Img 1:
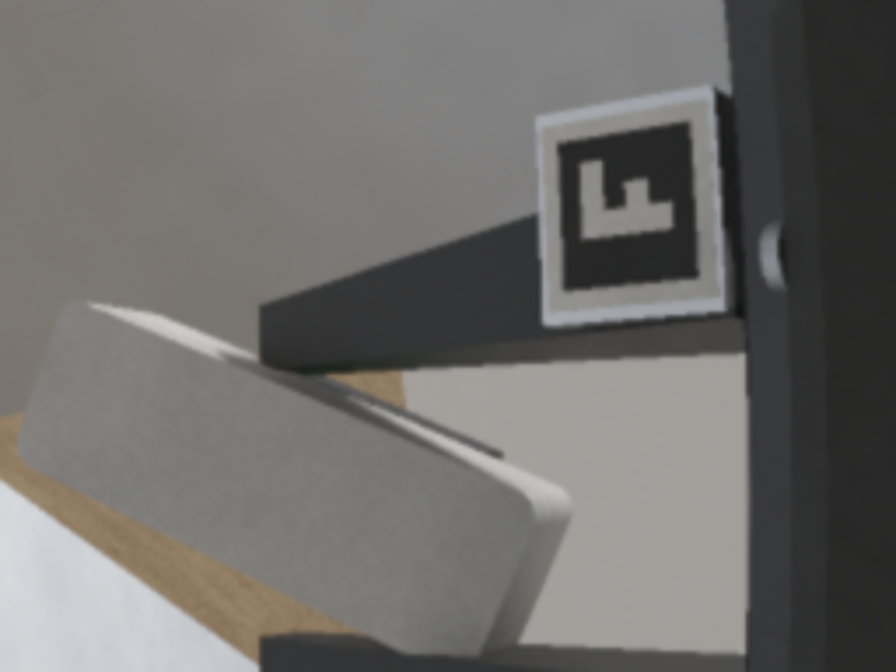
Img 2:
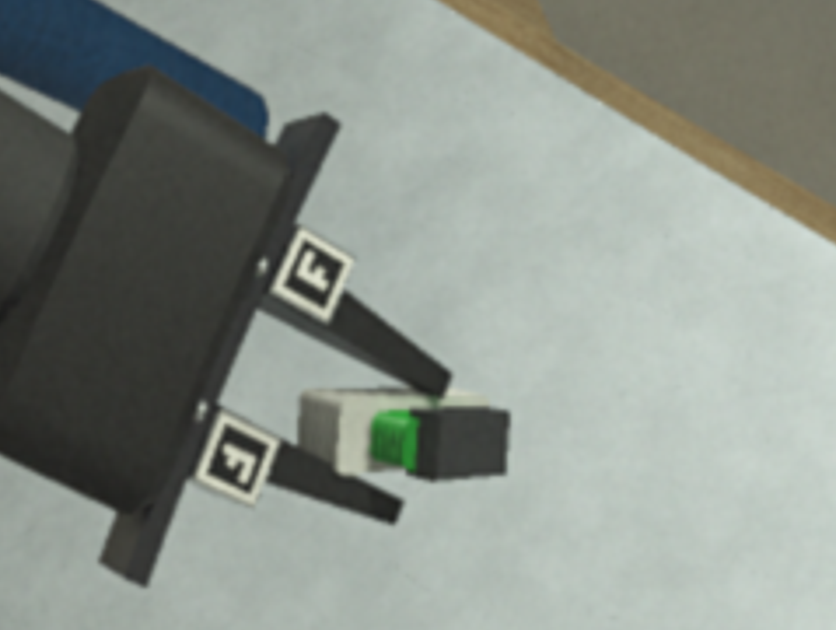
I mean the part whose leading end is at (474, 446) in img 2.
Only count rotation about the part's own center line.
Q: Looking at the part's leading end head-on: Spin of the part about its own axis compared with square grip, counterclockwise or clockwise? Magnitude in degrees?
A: 23.3° counterclockwise
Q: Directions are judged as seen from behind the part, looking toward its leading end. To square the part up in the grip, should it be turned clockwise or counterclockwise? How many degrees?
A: 23.3° counterclockwise
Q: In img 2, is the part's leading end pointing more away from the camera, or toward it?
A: Toward
